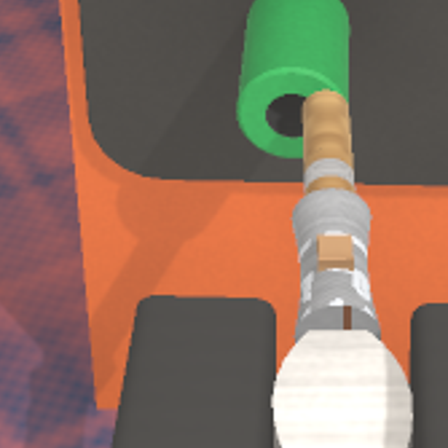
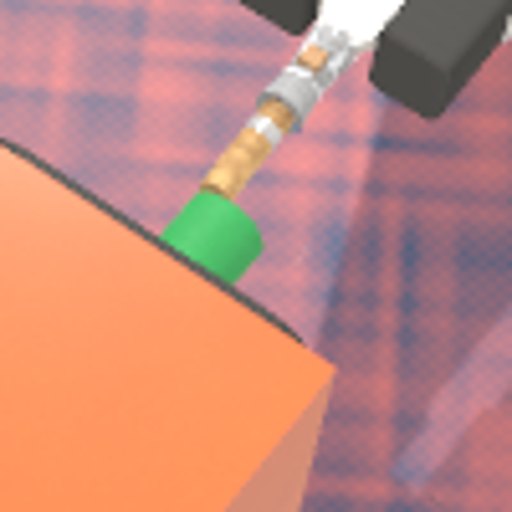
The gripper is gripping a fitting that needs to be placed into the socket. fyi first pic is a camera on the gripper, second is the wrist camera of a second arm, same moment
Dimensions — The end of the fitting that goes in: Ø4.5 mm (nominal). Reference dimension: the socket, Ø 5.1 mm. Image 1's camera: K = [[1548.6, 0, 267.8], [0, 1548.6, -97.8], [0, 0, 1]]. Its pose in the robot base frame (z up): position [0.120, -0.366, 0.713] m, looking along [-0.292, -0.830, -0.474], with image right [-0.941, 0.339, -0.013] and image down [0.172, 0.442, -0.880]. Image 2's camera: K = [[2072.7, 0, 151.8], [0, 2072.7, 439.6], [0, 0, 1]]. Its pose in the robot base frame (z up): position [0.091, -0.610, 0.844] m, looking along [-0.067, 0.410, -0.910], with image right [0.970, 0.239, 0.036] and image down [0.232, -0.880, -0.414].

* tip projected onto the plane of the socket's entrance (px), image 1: (325, 100)
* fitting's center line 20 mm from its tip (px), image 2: (299, 87)
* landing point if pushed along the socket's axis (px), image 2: (208, 201)
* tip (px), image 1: (325, 107)
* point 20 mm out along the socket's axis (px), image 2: (321, 114)
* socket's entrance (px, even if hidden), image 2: (228, 223)
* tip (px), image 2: (214, 194)
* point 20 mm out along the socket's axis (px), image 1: (283, 255)
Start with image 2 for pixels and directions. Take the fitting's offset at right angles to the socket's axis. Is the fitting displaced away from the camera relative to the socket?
No
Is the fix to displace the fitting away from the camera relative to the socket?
Yes
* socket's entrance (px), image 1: (292, 115)
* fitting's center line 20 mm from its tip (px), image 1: (333, 259)
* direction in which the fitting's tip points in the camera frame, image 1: [0.00, -0.53, 0.85]
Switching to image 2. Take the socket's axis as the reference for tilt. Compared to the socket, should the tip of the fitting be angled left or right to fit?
Left.
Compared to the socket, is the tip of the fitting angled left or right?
Right.
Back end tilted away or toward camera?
away
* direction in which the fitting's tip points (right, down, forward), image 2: [-0.55, 0.73, -0.42]
